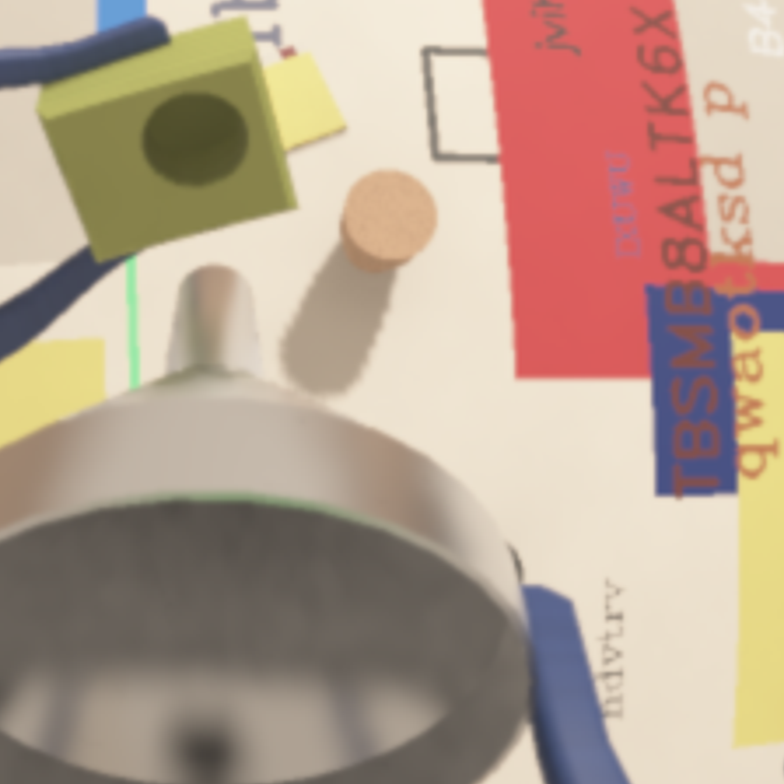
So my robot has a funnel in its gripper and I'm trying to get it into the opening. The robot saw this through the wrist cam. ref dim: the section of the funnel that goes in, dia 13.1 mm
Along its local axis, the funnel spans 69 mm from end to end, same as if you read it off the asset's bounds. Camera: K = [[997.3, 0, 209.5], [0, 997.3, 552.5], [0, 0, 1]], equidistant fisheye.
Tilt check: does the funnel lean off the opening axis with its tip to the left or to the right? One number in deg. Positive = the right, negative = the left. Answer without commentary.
4.1

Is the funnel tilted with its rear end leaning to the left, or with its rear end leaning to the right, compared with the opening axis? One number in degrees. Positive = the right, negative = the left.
-4.1
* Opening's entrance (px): (195, 140)
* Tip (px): (214, 296)
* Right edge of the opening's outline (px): (248, 135)
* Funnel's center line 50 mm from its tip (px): (210, 566)
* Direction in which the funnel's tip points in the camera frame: [0.01, -0.74, 0.68]
